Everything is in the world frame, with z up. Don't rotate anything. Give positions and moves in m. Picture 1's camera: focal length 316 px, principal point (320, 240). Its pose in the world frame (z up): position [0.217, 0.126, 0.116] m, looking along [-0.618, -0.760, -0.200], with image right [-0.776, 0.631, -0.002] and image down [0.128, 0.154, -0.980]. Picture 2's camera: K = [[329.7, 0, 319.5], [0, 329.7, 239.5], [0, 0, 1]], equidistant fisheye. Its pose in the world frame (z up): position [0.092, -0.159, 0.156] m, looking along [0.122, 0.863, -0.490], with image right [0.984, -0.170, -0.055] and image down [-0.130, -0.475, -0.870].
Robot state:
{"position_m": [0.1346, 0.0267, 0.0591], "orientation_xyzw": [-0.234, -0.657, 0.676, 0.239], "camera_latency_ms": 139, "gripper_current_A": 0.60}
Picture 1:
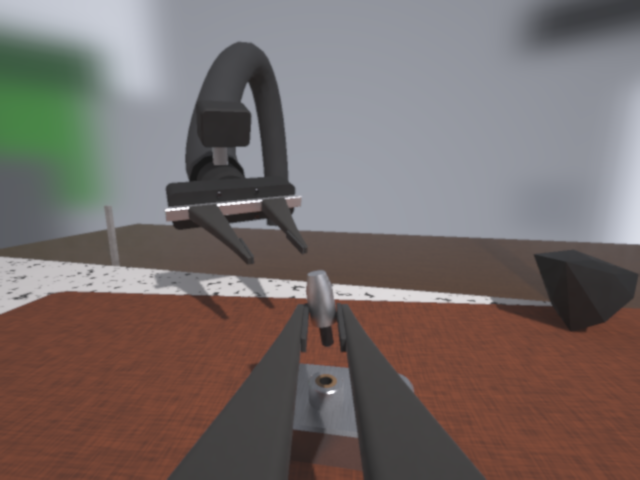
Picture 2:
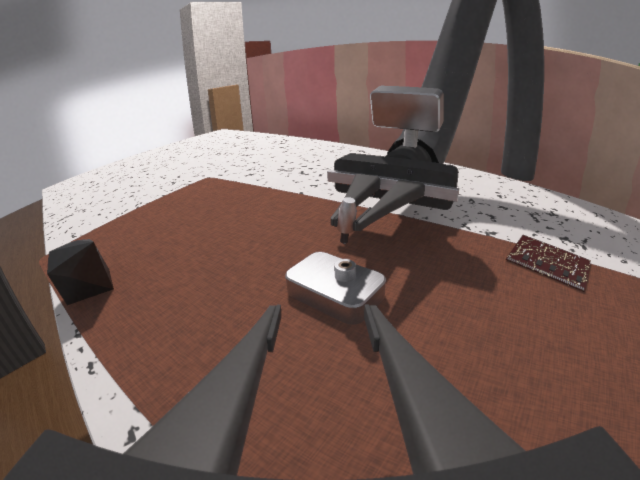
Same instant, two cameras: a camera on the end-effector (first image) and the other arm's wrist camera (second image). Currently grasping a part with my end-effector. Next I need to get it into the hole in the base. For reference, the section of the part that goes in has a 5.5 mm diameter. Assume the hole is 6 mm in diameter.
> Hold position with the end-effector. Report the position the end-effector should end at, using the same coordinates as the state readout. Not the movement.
[0.1346, 0.0267, 0.0591]
